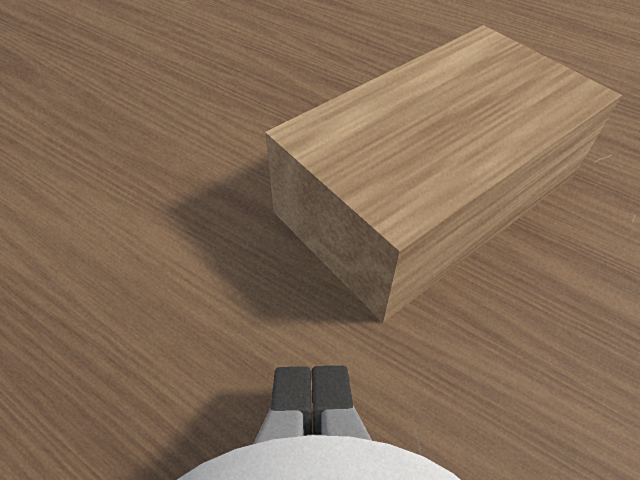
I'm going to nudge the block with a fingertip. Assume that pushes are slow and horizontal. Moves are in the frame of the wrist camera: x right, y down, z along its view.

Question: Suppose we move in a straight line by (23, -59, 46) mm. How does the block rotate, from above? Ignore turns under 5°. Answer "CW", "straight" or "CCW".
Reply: CW
